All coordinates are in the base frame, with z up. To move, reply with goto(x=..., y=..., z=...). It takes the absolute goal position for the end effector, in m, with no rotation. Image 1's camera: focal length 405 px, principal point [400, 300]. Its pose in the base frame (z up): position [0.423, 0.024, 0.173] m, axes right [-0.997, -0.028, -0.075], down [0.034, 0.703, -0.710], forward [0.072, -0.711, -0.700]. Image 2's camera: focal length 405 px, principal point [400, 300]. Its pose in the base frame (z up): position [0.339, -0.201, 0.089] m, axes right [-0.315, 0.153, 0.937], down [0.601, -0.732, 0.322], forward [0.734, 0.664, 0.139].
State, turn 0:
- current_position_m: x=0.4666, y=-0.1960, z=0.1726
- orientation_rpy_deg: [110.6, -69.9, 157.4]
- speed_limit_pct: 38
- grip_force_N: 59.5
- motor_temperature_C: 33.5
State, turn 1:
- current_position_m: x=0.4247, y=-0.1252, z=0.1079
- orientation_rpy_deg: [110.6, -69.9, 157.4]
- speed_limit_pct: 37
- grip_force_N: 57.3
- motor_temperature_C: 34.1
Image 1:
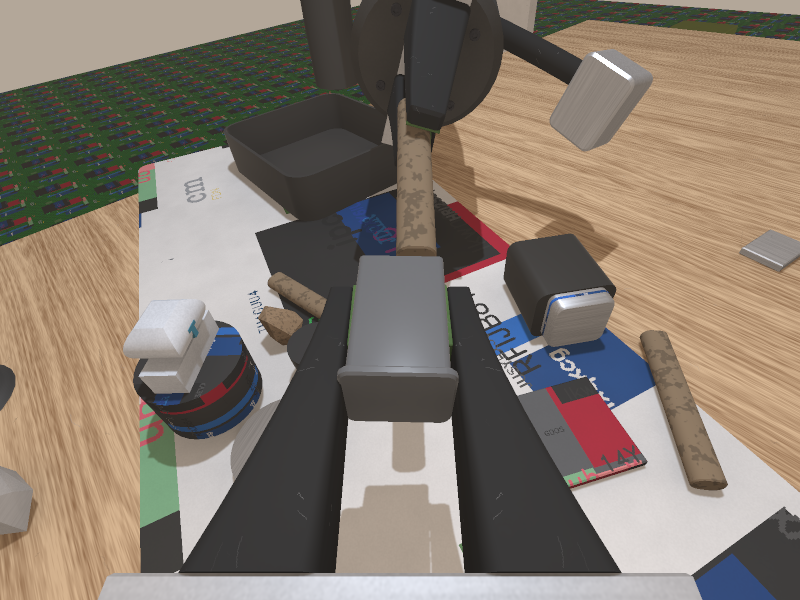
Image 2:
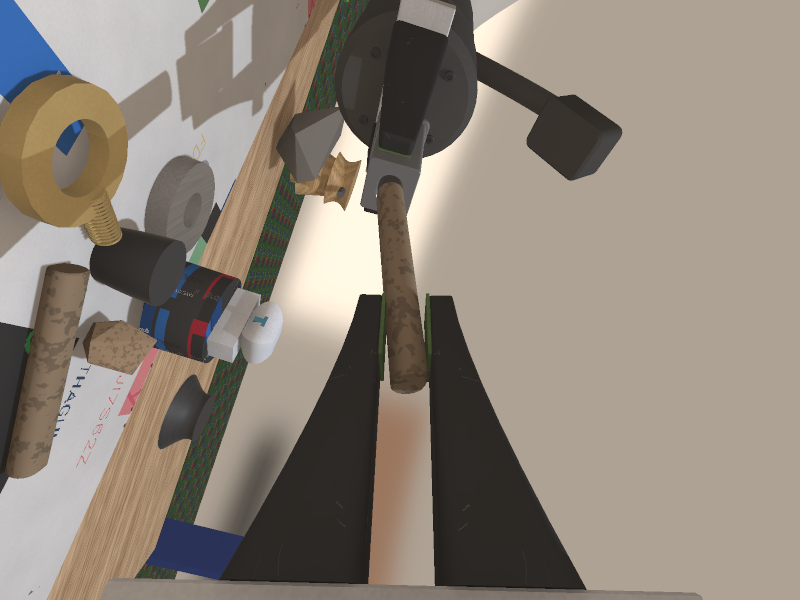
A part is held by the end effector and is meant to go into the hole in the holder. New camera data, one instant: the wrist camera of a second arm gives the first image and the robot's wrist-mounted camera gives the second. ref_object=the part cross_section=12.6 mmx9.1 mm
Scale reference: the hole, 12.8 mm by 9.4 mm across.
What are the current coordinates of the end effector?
x=0.4247, y=-0.1252, z=0.1079

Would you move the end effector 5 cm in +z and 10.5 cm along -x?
goto(x=0.3197, y=-0.1252, z=0.1579)

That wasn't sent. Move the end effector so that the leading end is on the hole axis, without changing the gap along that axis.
goto(x=0.4292, y=-0.1252, z=0.1079)
